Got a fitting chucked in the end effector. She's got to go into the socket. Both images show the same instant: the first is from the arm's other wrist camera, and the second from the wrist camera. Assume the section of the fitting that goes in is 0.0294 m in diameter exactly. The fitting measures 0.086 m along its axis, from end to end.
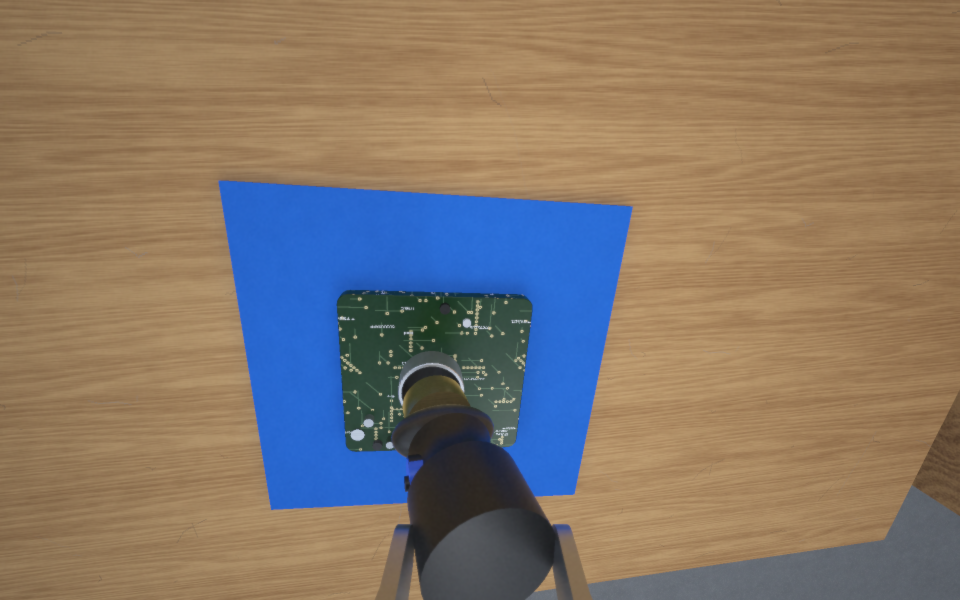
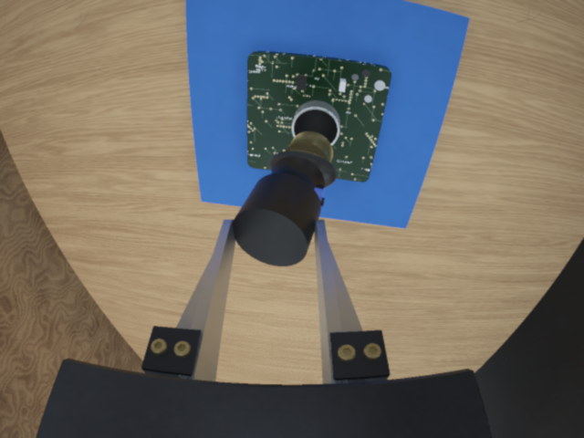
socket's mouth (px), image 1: [431, 392]
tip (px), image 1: [433, 402]
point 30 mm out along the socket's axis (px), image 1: [432, 429]
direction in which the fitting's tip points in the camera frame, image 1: [-0.29, -0.30, 0.91]
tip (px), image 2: [312, 149]
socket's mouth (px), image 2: [315, 129]
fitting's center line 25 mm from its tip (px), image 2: [302, 169]
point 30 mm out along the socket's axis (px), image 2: [312, 149]
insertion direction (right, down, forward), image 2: [0.12, -0.64, 0.76]
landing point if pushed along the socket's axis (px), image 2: [313, 137]
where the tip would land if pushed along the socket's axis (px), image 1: [432, 381]
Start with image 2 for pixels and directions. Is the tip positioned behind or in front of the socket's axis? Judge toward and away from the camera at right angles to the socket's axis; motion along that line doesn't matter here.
behind
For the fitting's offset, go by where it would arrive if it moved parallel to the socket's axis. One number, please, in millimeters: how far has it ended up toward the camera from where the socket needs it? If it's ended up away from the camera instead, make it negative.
-6.7 mm
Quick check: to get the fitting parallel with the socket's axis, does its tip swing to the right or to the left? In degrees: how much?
left, 9 deg
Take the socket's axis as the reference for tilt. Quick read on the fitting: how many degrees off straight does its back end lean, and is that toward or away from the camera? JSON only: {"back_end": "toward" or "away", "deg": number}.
{"back_end": "away", "deg": 4}
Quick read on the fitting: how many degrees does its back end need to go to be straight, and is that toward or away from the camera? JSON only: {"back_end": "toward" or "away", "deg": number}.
{"back_end": "toward", "deg": 4}
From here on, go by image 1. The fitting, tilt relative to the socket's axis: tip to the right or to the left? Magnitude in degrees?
left, 9 deg
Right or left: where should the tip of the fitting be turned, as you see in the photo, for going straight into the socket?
right
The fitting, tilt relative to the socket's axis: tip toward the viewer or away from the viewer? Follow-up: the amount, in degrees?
away, 3 deg
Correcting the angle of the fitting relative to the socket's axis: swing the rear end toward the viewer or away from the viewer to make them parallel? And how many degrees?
away, 3 deg
